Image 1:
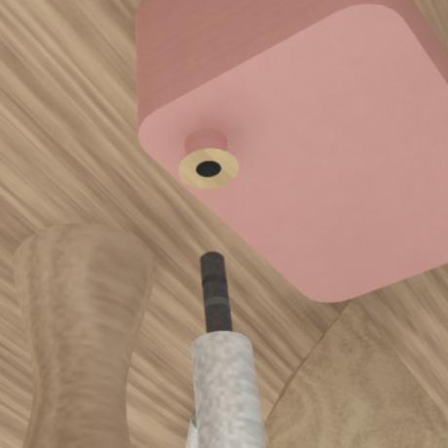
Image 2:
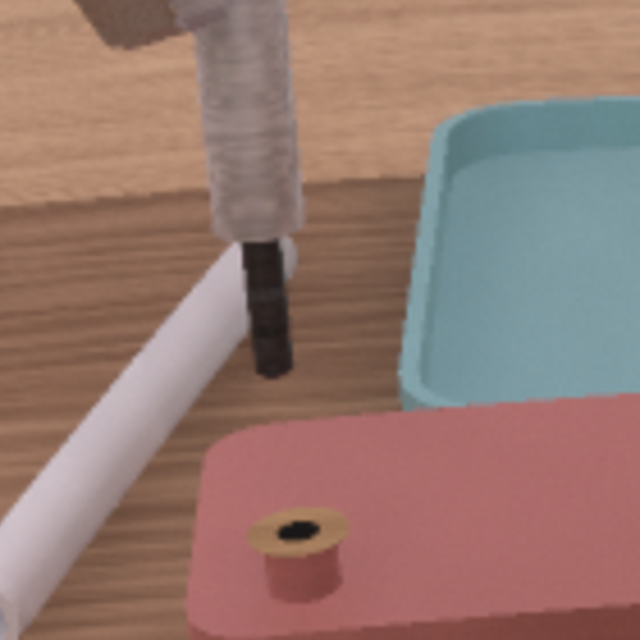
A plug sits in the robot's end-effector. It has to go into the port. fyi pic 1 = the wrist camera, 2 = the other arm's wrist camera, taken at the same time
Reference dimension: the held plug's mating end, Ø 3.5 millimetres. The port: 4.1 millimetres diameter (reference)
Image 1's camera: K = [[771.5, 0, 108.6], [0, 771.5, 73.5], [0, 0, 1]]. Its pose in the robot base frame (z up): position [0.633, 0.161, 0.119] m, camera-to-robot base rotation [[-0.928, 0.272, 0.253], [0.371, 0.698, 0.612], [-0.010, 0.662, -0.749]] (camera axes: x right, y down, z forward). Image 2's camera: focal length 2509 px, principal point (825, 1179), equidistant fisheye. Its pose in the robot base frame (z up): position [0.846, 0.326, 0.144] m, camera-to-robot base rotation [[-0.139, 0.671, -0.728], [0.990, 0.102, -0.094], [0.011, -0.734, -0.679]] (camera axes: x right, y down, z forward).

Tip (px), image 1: (211, 256)
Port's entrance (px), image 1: (208, 168)
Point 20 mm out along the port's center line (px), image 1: (220, 277)
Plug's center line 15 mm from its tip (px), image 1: (222, 354)
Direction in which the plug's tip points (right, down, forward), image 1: [0.01, -0.66, 0.75]
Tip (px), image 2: (274, 373)
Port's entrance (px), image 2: (298, 531)
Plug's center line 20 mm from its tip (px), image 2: (252, 161)
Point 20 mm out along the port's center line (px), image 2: (276, 331)
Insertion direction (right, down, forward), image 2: [-0.01, 0.73, 0.68]
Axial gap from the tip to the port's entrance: 16.4 mm
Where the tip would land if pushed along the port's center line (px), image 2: (293, 536)
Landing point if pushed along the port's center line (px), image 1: (202, 169)

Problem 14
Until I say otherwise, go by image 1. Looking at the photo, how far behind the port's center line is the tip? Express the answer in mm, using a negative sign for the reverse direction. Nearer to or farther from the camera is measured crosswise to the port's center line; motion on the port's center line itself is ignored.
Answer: 0.0

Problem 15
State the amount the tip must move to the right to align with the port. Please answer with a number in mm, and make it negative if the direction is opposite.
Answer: 1.0

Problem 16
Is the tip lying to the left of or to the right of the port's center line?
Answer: Left

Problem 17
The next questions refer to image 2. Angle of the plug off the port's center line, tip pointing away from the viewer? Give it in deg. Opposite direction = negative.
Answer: 0

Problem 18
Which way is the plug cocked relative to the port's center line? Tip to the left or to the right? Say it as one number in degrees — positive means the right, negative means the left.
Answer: 0
